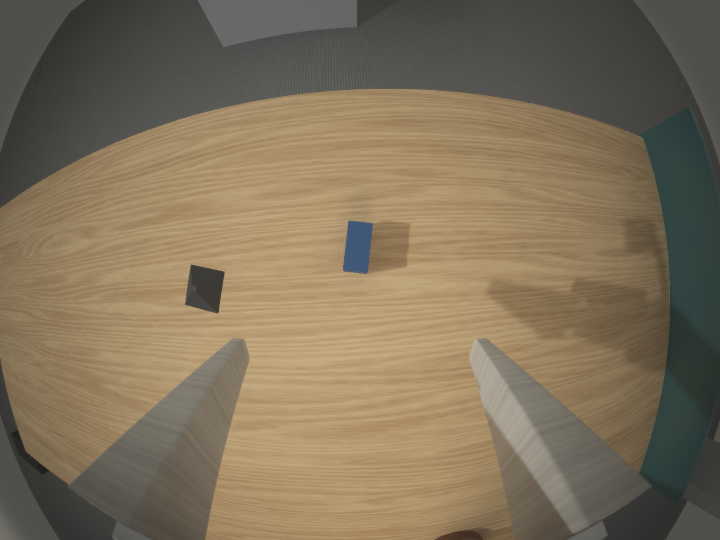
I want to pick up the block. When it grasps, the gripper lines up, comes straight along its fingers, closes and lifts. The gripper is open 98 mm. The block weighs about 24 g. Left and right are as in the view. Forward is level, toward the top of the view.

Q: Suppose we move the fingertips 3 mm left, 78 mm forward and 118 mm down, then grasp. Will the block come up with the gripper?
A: Yes.

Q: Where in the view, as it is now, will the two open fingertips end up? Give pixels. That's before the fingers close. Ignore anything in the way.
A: (298, 225) and (413, 225)

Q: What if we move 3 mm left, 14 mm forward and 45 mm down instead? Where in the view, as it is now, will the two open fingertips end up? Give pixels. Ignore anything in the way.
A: (271, 308) and (439, 308)

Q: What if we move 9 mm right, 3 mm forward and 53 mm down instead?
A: (293, 325) and (453, 324)

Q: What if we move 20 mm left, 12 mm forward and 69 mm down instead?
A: (257, 308) and (403, 309)

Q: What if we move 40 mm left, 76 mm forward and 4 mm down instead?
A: (184, 188) and (378, 176)

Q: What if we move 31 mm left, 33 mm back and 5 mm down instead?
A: (201, 403) and (399, 416)

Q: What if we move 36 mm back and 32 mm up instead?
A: (225, 455) and (493, 455)

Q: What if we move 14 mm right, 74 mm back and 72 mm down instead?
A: (310, 425) and (445, 422)

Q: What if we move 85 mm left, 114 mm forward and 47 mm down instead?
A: (175, 164) and (302, 148)
